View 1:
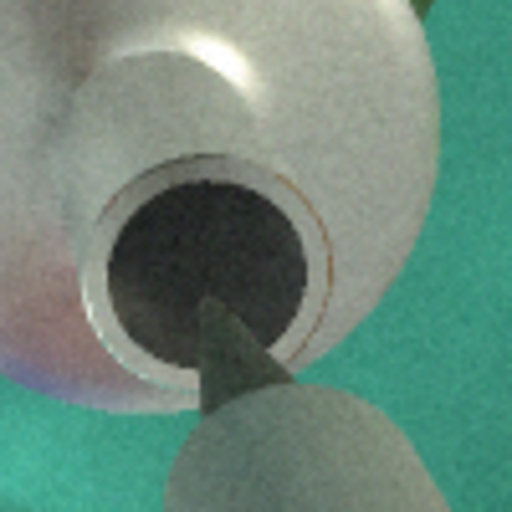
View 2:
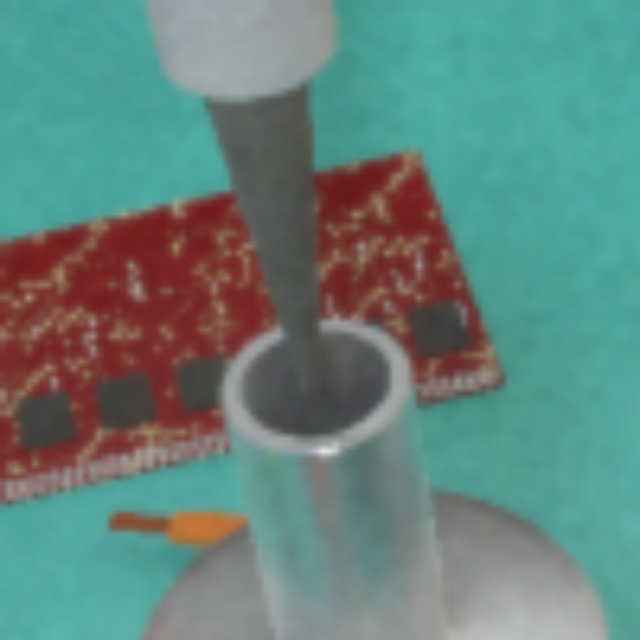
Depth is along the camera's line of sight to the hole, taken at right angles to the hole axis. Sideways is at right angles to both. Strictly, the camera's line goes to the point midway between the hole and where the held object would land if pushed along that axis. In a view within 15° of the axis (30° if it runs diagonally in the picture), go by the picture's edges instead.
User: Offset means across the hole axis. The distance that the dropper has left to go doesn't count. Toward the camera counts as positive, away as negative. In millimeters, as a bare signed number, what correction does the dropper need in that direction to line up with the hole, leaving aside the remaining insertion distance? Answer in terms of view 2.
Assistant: -2.6
